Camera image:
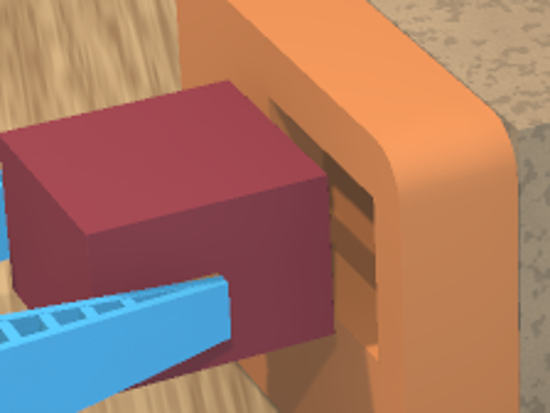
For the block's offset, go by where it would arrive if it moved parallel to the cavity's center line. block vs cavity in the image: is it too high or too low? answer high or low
high
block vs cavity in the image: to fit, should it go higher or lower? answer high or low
low
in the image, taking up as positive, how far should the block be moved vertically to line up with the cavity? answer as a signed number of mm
-6.6 mm
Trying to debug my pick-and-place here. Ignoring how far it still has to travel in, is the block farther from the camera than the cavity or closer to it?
Farther
